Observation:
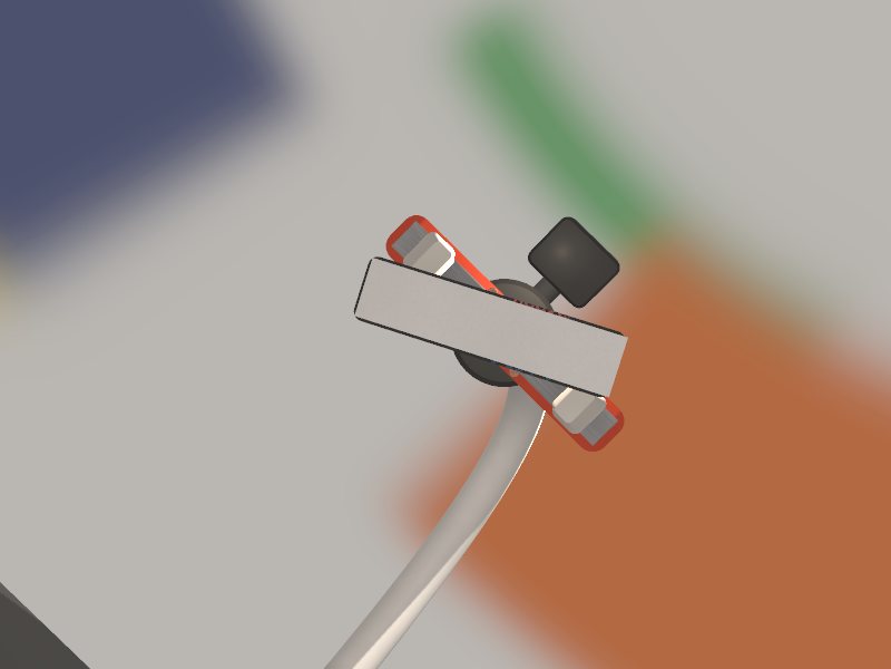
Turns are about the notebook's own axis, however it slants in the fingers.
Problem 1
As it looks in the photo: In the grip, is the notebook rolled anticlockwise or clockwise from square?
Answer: anticlockwise
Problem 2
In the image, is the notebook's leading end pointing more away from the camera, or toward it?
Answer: toward
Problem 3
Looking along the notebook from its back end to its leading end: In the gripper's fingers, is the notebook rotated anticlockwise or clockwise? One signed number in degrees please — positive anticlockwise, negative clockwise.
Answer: -27
